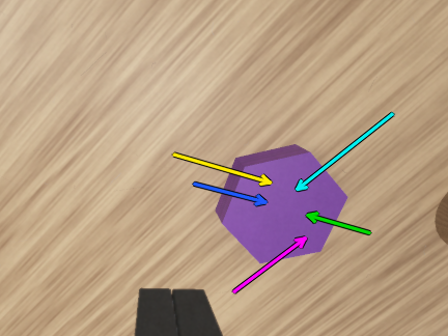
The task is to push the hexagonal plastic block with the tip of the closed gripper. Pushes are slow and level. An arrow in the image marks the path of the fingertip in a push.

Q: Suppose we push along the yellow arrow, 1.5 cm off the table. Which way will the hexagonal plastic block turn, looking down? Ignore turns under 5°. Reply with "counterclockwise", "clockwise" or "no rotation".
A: clockwise
